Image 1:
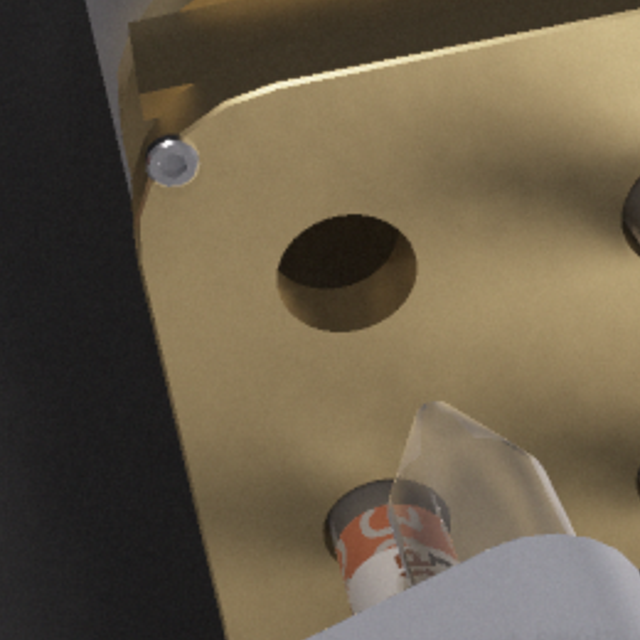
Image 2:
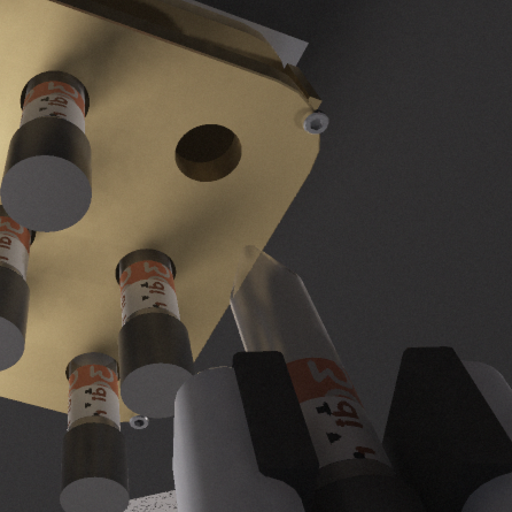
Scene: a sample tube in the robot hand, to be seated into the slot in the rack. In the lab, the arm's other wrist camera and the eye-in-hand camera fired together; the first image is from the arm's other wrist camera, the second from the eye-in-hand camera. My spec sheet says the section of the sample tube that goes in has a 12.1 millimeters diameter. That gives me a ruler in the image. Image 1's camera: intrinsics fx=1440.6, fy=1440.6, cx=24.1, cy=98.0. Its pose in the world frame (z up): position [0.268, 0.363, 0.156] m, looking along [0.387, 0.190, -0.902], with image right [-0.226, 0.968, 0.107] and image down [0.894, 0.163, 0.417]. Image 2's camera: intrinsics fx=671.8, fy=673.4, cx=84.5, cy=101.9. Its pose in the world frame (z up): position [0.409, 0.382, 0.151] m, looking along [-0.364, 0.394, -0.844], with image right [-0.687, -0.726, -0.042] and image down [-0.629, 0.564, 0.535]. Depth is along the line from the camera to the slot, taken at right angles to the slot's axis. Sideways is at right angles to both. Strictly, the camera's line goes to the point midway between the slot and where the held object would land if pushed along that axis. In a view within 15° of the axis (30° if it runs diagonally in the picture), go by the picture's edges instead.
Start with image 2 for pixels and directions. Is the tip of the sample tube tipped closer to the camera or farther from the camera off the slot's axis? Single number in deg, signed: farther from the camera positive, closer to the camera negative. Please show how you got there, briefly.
If it were straight, the sample tube would be seen about 41° from end-on
It's seen about 42° from end-on
Its rear end leans 42 - 41 = 1° farther from the camera, so its tip points closer to the camera
So: -1

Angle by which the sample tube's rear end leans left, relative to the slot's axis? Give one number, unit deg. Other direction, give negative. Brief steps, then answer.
Tip at [249, 251]
30 mm back along its center line: [307, 395]
If it were straight, that would be at [297, 394]
The difference has a component of 9.2 px right
At about 7.5 px/mm, that's 9.2 / 7.5 = 1.2 mm
Its rear end leans asin(1.2 / 30) = 2° that way, so its tip points left
So: -2

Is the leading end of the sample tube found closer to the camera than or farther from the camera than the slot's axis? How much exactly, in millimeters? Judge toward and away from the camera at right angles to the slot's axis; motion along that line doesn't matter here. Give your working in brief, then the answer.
Image 2: tip at [249, 251], slot at [208, 153]
Image 1: tip at [434, 416], slot at [346, 274]
Let g be the gap along the axis, d the offset away from image 2's camera, and s the offset to the right in image 2
s ≈ 1.7 mm
In image 2 it looks 18.4 mm out along the axis: 0.53 g + 0.85 d - 0.01 s = 18.4
In image 1 it looks 13.0 mm out along the axis: 0.58 g - 0.43 d - 0.69 s = 13.0
Solving: g = 27.7 mm, d = 4.4 mm
So: Farther, 4.4 mm
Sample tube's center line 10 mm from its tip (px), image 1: [466, 496]
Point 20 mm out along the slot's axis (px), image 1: [391, 400]
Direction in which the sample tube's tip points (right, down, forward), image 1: [0.02, -0.40, 0.92]
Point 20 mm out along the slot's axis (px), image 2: [225, 209]
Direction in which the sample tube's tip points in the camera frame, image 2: [-0.04, -0.45, 0.89]
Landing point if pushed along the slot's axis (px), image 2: [221, 167]
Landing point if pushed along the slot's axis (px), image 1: [363, 236]

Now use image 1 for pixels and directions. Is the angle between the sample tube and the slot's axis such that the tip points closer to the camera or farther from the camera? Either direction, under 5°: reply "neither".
neither
